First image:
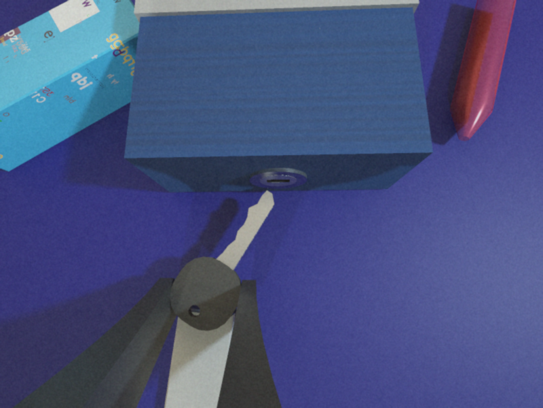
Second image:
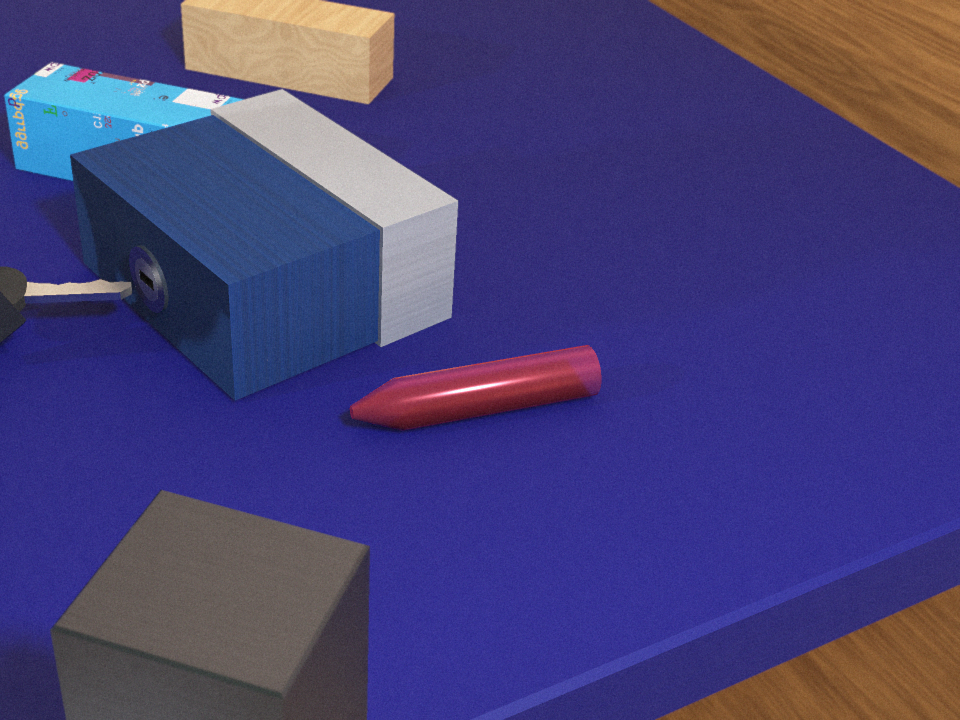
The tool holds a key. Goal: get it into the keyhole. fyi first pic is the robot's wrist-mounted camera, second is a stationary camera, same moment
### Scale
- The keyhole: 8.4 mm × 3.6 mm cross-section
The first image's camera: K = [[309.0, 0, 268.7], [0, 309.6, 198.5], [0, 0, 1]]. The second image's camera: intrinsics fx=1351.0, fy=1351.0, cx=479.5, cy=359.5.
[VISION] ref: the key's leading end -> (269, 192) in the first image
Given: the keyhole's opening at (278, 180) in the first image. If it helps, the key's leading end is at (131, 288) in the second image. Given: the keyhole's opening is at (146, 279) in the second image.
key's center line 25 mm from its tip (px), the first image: (233, 250)
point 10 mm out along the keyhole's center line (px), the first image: (278, 207)
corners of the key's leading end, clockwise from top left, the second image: (131, 282), (132, 289), (131, 294), (130, 286)
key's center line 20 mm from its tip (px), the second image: (63, 290)
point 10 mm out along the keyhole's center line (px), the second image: (116, 290)
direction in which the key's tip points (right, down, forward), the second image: [0.99, -0.05, 0.15]
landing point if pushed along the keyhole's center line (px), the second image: (142, 284)
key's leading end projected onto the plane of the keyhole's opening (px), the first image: (269, 183)

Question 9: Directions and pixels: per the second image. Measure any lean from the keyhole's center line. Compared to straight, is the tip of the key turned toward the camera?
Yes

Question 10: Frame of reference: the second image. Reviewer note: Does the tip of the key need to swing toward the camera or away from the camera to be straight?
The tip needs to swing 27° away from the camera.

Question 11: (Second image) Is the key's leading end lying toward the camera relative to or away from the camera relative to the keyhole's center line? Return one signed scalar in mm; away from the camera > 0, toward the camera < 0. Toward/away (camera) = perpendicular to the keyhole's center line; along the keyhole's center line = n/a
+4.7

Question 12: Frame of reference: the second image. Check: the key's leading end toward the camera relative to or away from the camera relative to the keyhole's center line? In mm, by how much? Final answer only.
4.7 mm away

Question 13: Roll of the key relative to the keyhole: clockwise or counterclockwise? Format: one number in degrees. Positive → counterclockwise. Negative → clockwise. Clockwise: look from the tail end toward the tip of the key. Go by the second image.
-3

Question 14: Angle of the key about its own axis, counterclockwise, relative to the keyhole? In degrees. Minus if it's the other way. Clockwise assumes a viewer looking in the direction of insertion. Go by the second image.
-3
